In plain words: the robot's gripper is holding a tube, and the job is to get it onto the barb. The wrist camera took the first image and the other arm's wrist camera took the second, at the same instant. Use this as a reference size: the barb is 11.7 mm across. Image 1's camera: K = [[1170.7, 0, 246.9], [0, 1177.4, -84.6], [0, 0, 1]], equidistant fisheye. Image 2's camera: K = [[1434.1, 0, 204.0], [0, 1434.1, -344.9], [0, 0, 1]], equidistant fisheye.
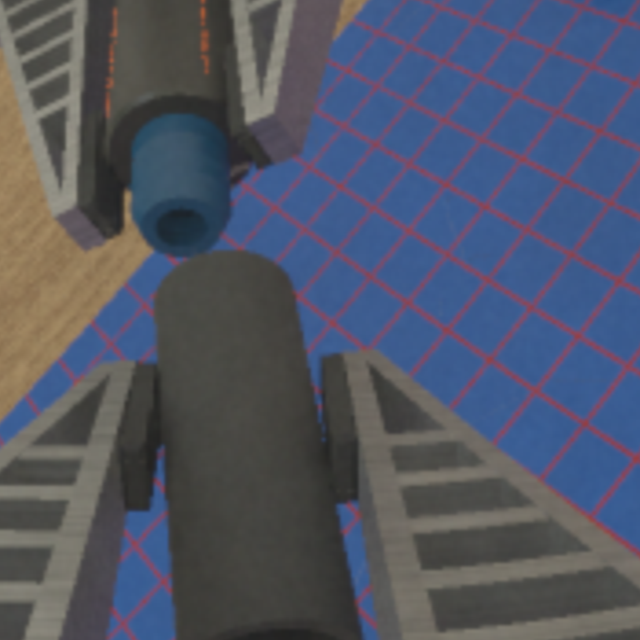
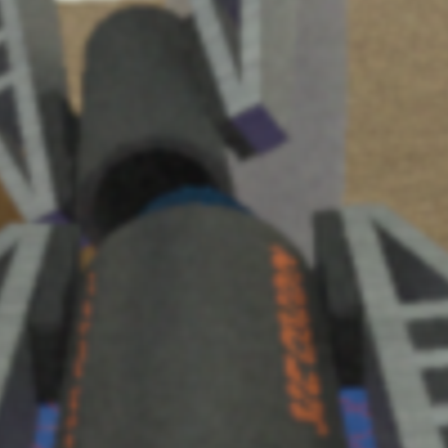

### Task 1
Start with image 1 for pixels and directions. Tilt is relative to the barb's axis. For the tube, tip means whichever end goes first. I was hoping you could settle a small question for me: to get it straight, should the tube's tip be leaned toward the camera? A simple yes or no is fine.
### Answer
Yes
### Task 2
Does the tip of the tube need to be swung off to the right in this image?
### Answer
Yes.
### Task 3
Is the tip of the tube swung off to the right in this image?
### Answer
No.
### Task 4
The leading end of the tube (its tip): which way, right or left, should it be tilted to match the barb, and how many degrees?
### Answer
Right, 3°
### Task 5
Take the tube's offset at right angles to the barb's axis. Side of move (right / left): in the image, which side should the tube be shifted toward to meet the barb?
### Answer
Left
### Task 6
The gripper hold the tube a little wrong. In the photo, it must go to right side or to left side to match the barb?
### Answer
Left side
